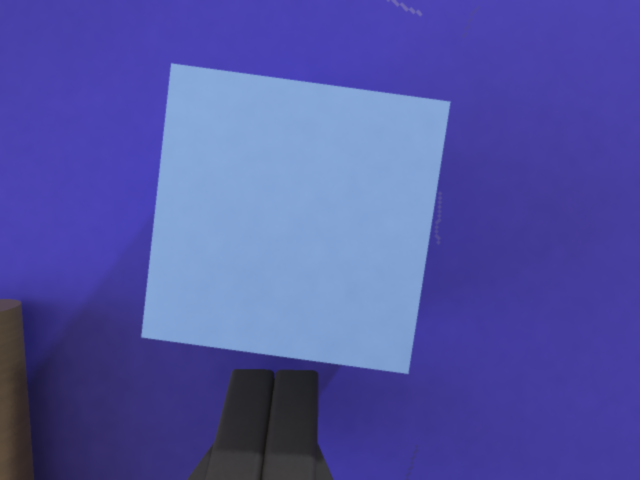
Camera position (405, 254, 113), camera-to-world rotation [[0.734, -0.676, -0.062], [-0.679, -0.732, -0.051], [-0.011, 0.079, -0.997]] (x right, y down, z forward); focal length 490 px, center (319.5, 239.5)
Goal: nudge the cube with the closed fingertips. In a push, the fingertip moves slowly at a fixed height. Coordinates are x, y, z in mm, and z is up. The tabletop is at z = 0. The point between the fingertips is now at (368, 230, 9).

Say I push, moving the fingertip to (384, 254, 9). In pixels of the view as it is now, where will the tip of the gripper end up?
(252, 267)

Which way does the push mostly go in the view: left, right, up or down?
up

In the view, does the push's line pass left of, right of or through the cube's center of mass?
Left of it

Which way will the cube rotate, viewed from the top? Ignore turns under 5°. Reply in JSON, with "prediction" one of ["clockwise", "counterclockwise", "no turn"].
{"prediction": "clockwise"}
